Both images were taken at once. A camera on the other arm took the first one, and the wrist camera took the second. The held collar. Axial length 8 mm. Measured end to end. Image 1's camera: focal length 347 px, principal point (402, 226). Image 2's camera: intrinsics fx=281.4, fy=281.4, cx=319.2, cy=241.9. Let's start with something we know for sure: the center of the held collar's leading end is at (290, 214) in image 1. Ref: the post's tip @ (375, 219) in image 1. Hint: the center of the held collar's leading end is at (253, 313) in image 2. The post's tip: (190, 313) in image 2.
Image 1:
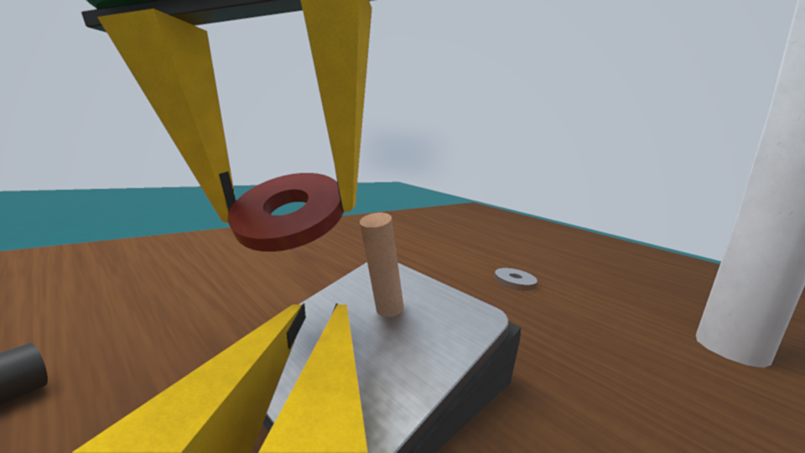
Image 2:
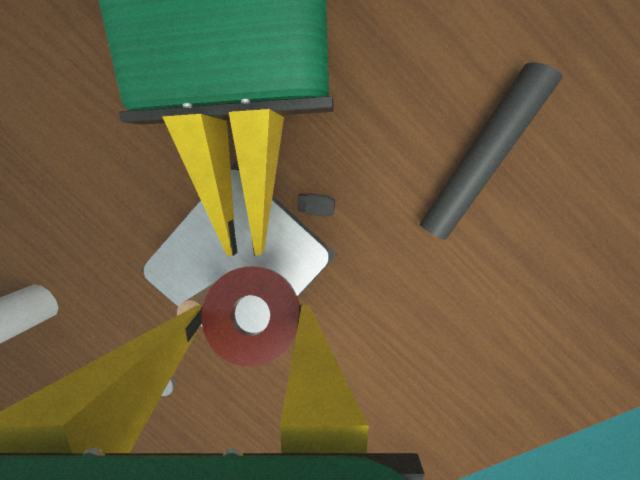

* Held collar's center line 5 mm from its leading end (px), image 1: (287, 206)
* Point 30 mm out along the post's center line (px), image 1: (366, 162)
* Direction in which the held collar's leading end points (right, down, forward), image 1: [0.10, 0.77, 0.63]
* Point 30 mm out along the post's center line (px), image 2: (162, 333)
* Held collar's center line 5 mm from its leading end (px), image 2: (251, 314)
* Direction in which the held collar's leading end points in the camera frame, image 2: [0.02, 0.10, 0.99]
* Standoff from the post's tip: 8.5 mm
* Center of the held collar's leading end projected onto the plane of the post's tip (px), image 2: (257, 308)
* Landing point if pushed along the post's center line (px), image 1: (295, 229)

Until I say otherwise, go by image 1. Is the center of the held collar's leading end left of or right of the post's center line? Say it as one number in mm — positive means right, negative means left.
-40.2

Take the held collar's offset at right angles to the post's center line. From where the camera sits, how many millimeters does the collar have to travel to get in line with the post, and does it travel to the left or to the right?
40.2 mm, to the right

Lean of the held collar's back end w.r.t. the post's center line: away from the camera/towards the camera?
Towards

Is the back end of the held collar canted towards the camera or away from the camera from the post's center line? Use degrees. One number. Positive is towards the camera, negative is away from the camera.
11

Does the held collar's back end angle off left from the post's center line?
Yes
